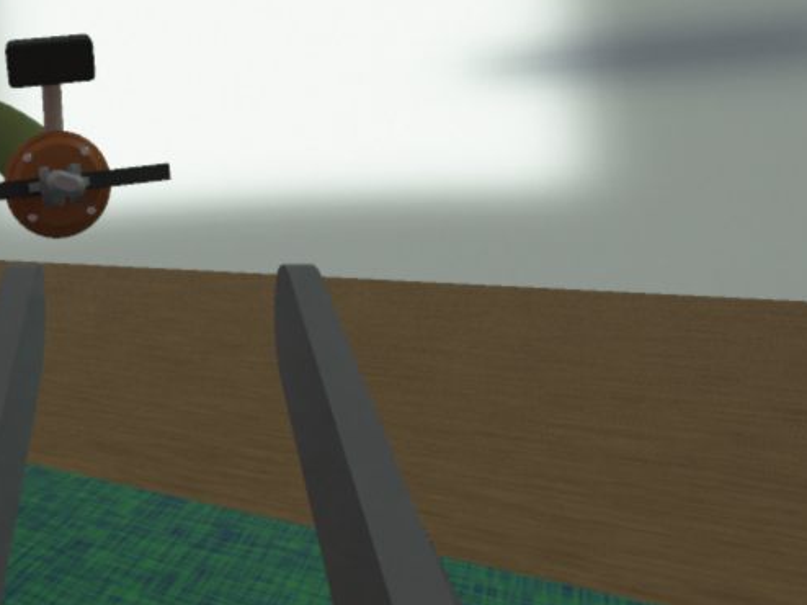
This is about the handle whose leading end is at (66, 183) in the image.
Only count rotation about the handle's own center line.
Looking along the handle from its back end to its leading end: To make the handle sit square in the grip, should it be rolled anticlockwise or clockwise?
Clockwise

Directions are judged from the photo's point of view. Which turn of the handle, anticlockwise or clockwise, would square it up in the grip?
Anticlockwise

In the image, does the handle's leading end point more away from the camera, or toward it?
Toward

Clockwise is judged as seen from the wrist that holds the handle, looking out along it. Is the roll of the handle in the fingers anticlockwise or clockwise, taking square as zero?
Anticlockwise

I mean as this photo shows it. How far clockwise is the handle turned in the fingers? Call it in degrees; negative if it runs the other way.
23
